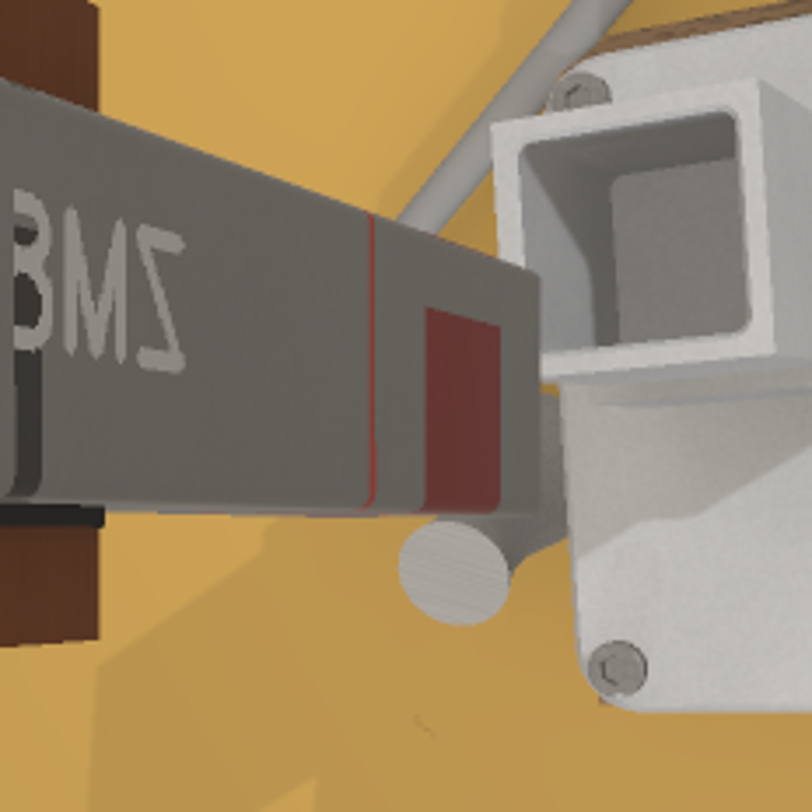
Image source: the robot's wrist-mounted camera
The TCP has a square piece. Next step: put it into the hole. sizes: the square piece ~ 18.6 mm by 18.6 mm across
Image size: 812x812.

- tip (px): (423, 397)
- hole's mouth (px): (627, 234)
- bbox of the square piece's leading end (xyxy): [313, 269, 541, 517]
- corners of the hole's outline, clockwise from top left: (515, 143), (732, 107), (746, 331), (528, 354)
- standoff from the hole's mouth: 33.2 mm
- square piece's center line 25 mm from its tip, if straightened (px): (282, 393)
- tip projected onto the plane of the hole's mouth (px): (560, 401)

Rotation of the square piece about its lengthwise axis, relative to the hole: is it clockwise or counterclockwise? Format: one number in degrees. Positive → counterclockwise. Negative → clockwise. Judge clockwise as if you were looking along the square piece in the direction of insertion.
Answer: -2.8

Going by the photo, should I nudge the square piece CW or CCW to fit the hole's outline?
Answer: Nudge it 2.8° CCW.

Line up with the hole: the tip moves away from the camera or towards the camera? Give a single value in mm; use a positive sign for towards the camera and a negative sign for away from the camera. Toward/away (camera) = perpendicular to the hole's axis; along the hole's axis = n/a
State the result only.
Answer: 3.2

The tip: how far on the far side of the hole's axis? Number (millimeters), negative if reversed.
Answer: 3.2

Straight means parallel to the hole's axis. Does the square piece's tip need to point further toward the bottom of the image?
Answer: No

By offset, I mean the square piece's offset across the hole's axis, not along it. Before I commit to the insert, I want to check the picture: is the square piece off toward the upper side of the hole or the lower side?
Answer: It's off toward the lower side in the picture.

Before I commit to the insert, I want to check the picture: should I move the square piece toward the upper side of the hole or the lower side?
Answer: Move it toward the upper side in the picture.
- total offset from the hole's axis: 16.1 mm
